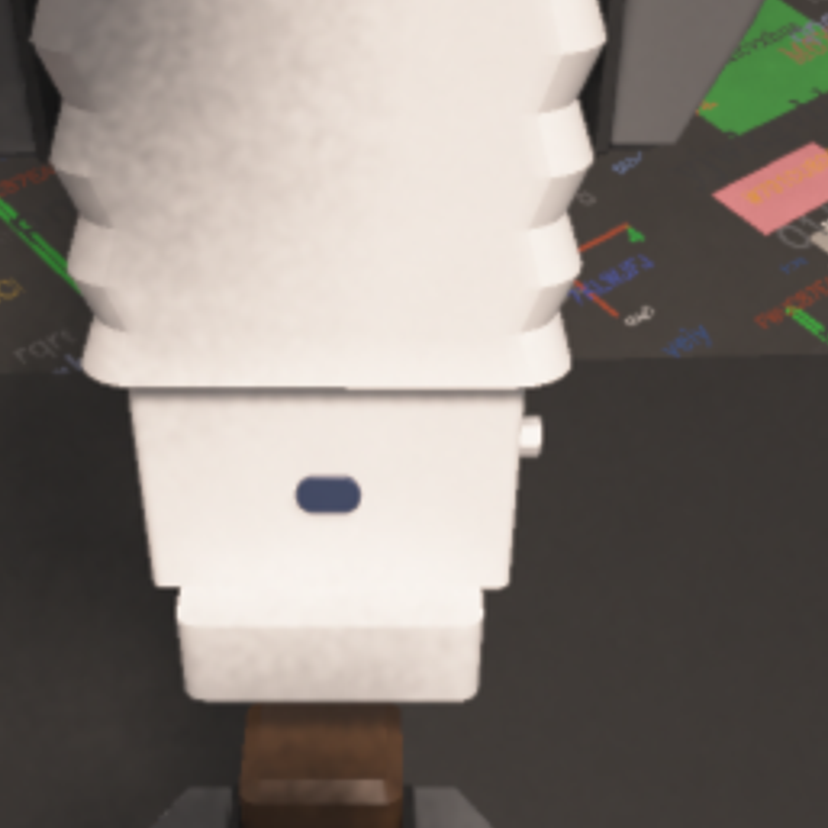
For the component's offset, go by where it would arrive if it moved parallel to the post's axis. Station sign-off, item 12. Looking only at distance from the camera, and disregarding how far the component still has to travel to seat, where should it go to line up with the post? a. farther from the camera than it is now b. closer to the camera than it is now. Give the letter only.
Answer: b
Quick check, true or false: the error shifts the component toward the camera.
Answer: False
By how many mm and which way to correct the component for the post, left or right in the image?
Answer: 2 mm left
